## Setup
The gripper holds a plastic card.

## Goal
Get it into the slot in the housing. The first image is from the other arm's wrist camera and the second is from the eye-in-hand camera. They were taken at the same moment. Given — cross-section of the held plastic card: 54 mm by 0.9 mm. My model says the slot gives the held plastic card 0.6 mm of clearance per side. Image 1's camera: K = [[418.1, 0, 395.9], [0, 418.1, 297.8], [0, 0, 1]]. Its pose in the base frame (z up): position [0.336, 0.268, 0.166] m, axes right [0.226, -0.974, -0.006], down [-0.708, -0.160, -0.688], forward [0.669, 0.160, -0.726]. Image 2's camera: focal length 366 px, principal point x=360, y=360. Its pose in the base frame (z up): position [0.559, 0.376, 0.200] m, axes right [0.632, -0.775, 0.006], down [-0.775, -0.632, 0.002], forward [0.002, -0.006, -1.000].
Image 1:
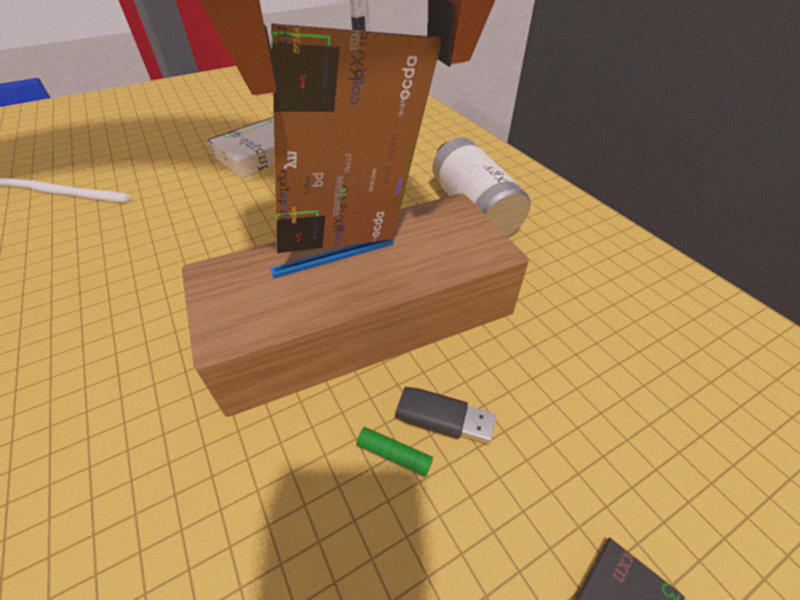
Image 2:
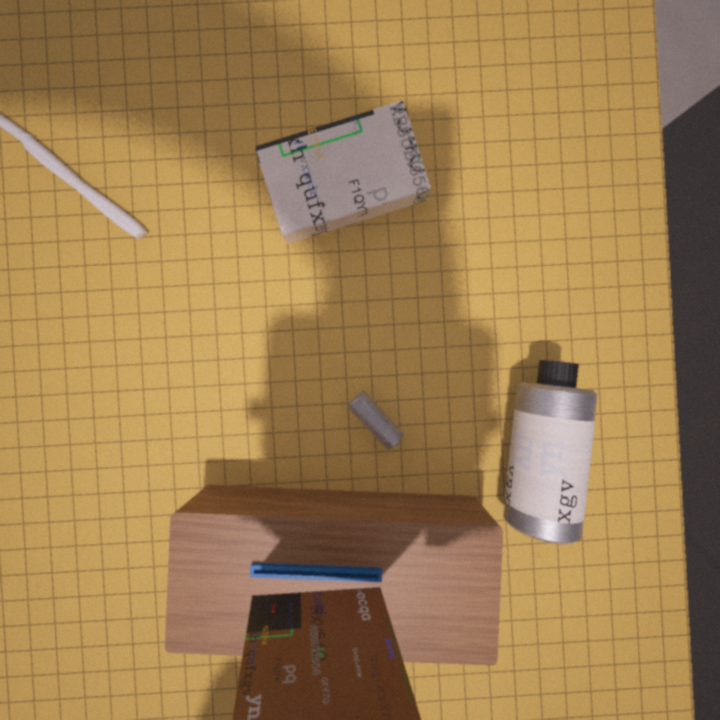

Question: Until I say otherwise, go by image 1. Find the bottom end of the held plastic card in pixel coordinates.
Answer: x=338, y=245

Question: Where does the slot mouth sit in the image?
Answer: x=333, y=254

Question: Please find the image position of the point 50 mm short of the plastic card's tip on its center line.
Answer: x=350, y=142

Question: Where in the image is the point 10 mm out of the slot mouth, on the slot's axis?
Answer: x=331, y=236

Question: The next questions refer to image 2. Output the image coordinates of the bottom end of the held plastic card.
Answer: x=318, y=591

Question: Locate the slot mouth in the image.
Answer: x=316, y=574

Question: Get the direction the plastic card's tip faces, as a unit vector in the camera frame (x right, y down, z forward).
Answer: [-0.17, -0.12, 0.98]

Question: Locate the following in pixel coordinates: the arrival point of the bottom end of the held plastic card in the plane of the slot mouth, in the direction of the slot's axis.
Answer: x=319, y=581

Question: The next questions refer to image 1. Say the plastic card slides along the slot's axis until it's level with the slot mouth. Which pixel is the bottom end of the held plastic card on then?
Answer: x=339, y=257

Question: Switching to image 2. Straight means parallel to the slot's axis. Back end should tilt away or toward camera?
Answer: toward

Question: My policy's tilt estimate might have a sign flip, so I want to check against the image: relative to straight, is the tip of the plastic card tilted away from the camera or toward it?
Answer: The tip is tilted toward the camera.

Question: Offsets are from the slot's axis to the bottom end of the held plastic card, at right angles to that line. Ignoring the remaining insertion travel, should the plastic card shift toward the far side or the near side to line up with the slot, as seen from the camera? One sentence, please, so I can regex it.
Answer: It should shift toward the near side.

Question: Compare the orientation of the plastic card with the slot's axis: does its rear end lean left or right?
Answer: right

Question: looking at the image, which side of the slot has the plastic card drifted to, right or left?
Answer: right

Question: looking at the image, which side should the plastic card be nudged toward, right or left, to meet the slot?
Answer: left
